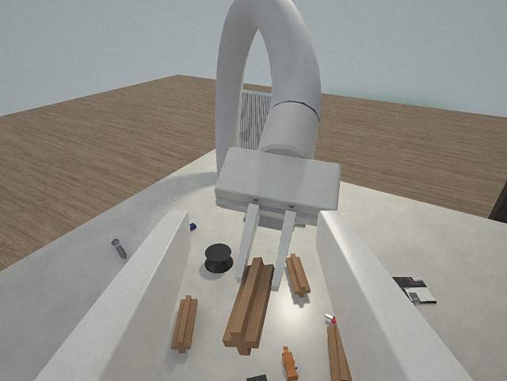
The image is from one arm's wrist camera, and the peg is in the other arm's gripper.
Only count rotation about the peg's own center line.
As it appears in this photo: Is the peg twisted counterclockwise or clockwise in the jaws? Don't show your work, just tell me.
counterclockwise
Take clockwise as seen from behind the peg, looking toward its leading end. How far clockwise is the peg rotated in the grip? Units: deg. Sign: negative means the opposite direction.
19
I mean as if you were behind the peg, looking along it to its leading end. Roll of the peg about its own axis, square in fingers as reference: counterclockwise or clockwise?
clockwise
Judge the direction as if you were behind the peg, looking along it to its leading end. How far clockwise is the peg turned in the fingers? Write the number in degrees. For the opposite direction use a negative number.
19
